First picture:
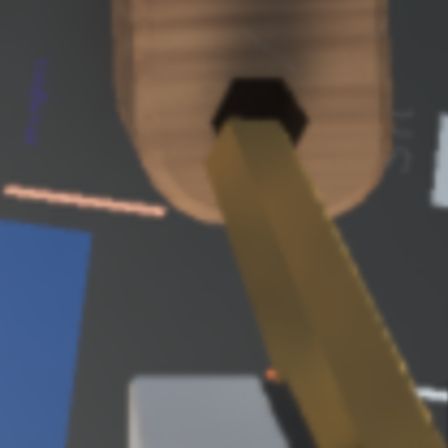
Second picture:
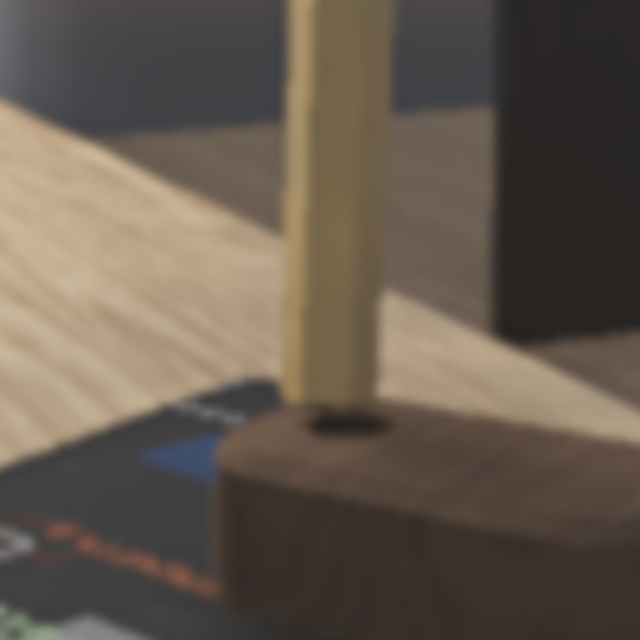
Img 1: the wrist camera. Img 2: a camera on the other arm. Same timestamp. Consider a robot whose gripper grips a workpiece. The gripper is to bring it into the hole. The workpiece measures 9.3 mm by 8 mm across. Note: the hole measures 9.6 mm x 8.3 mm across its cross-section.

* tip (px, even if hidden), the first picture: (252, 161)
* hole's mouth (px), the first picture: (259, 122)
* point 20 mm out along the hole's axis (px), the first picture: (319, 207)
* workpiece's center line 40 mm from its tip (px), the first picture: (346, 384)
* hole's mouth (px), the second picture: (349, 424)
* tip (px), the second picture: (329, 401)
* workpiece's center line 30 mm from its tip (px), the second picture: (339, 80)
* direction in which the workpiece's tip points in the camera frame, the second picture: [-0.03, 0.99, 0.15]
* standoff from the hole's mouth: 0.0015 m
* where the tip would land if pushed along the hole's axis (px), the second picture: (329, 416)
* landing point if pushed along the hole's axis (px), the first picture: (248, 155)
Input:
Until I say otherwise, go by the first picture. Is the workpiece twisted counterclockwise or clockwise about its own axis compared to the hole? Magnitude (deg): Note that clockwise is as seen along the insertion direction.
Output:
clockwise, 2 deg
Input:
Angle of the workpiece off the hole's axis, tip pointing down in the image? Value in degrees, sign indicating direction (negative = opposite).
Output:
0
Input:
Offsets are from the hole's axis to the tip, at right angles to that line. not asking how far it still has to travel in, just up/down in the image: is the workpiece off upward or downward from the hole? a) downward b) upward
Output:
a
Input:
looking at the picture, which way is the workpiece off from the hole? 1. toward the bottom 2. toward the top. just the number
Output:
1
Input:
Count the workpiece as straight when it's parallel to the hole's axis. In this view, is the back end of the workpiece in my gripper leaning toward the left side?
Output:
Yes
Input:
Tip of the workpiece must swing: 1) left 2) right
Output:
1
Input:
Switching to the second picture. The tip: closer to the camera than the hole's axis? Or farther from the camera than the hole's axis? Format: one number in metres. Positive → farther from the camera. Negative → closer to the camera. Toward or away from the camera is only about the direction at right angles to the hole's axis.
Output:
0.0027
